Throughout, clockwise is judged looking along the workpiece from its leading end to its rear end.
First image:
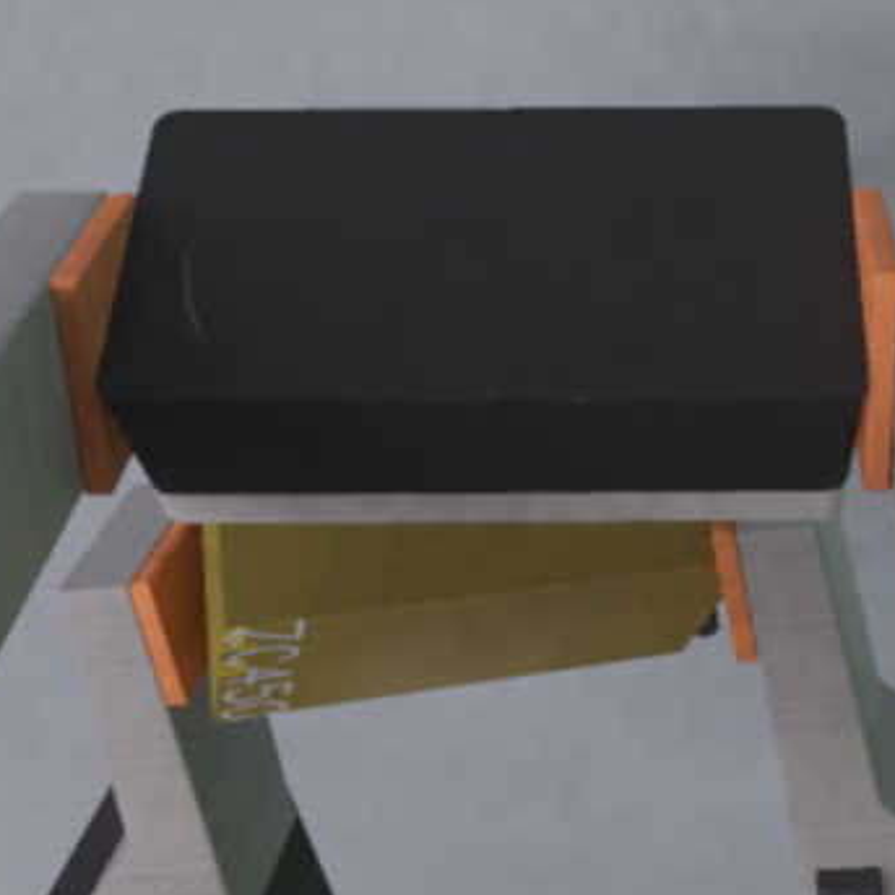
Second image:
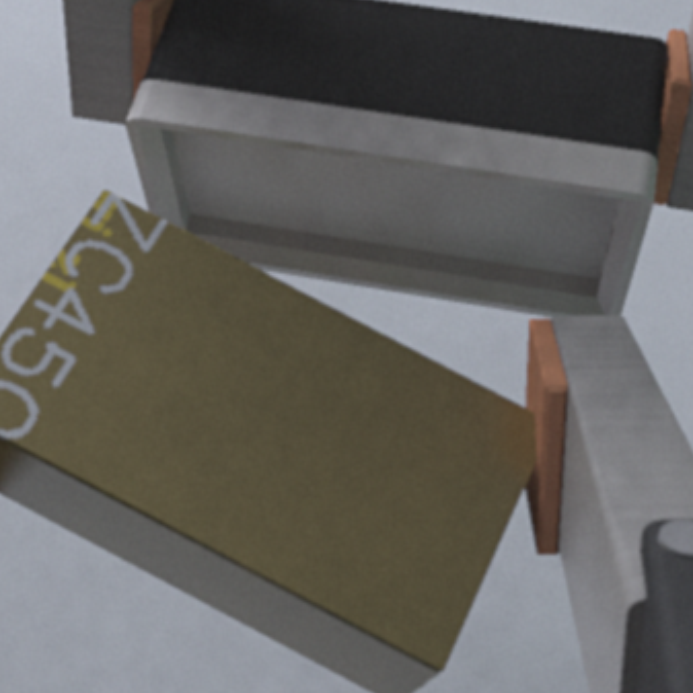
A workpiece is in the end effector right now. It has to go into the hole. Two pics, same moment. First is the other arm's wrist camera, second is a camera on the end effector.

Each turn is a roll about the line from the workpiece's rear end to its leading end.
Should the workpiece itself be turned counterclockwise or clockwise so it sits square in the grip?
clockwise
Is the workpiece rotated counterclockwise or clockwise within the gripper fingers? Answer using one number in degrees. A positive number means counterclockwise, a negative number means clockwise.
12.2
